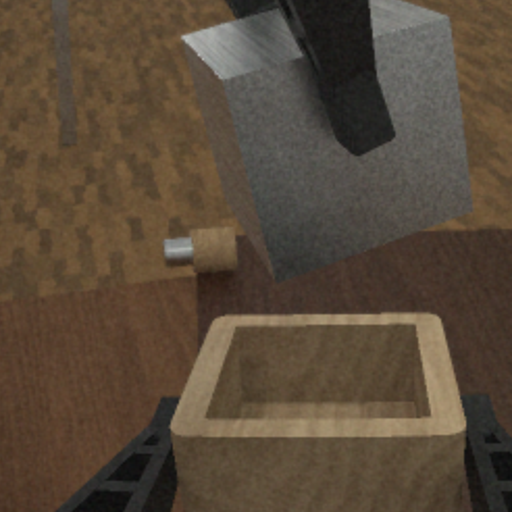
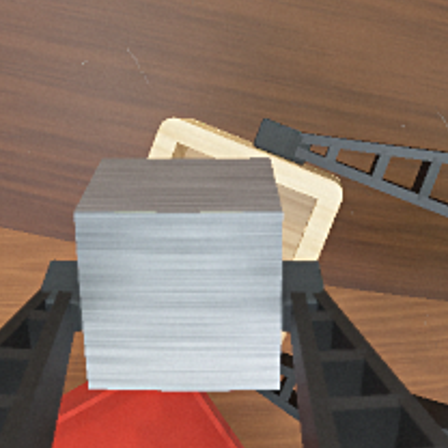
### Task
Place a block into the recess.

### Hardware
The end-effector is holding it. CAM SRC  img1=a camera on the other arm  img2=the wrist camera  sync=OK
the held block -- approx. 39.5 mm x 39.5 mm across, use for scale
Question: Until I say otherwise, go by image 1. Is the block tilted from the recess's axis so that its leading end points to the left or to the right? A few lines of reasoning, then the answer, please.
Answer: Leading end at (339, 205)
20 mm back along its center line: (320, 113)
If it were straight, that would be at (338, 106)
The difference has a component of 17.5 px to the left
At about 5.18 px/mm, that's 17.5 / 5.18 = 3.4 mm
Its rear end leans asin(3.4 / 20) = 10° that way, so its leading end points to the right
Answer: right
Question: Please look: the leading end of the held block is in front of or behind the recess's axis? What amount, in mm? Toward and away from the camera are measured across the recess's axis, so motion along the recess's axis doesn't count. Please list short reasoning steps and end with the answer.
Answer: Image 1: leading end at (339, 205), recess at (321, 366)
Image 2: leading end at (187, 236), recess at (219, 240)
Let g be the gap along the axis, d the offset away from image 1's camera, and s the offset to the right in image 1
s ≈ 4.7 mm
In image 1 it looks 32.3 mm out along the axis: 0.89 g + 0.46 d - 0.01 s = 32.3
In image 2 it looks -6.0 mm across the axis (right is positive): -0.91 d - 0.42 s = -6.0
Solving: g = 34.1 mm, d = 4.4 mm
Answer: 4.4 mm behind
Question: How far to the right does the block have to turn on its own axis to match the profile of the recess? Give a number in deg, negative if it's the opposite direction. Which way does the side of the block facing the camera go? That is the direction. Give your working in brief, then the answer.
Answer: Across its leading end, its midline runs from (248, 237) to (426, 175)
Matched to the recess, that would run from (245, 220) to (436, 189)
So it's rolled about 21° to the right
Answer: -21
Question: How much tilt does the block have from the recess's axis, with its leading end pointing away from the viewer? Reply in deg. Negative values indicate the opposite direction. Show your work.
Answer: If it were straight, the block would be seen about 75° from end-on
It's seen about 63° from end-on
Its rear end leans 75 - 63 = 12° toward the viewer, so its leading end points away from the viewer
Answer: +12
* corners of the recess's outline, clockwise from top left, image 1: (236, 325), (415, 323), (431, 417), (204, 418)
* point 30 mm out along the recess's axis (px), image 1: (316, 231)
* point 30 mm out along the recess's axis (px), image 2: (201, 258)
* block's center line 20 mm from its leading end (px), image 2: (184, 270)
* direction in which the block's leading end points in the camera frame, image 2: [-0.04, -0.16, 0.99]
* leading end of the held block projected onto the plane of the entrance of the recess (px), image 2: (210, 219)
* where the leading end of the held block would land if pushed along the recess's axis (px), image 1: (343, 356)
